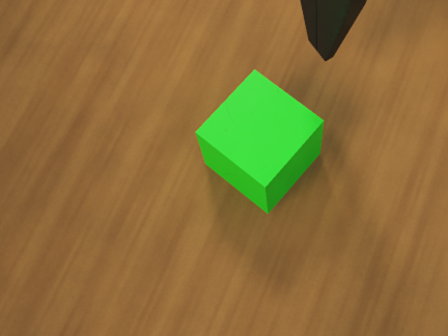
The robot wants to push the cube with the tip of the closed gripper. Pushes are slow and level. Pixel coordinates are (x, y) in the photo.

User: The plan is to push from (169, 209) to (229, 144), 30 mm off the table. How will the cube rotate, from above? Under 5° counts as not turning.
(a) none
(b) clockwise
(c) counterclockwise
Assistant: b
